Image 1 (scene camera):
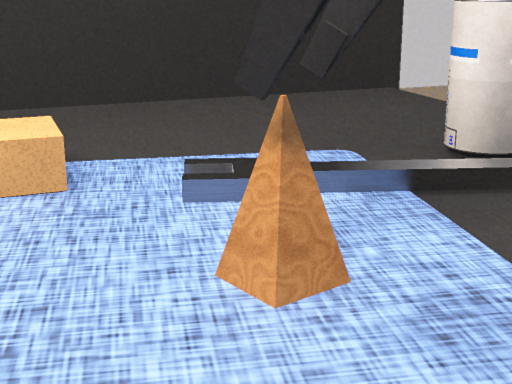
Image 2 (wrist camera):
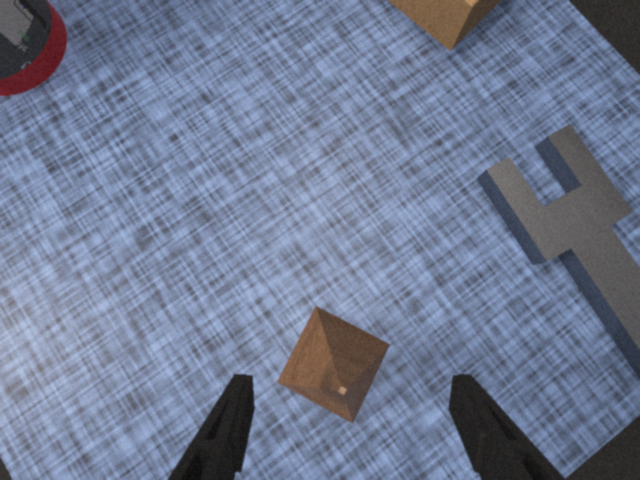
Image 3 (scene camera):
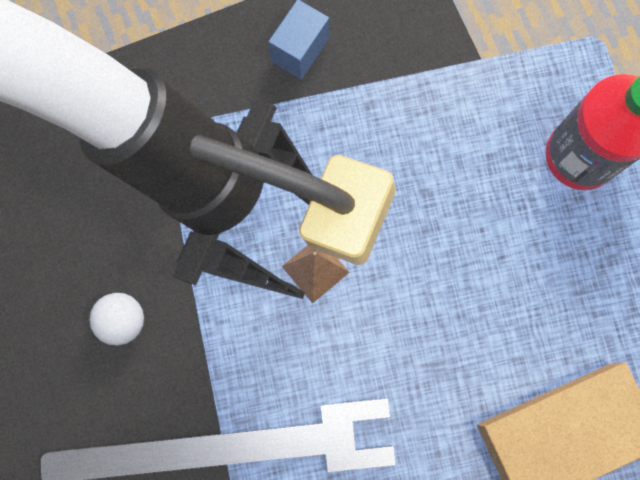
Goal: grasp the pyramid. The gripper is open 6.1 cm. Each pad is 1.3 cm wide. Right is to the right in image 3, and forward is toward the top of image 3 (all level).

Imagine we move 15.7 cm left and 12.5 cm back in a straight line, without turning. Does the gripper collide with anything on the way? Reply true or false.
false
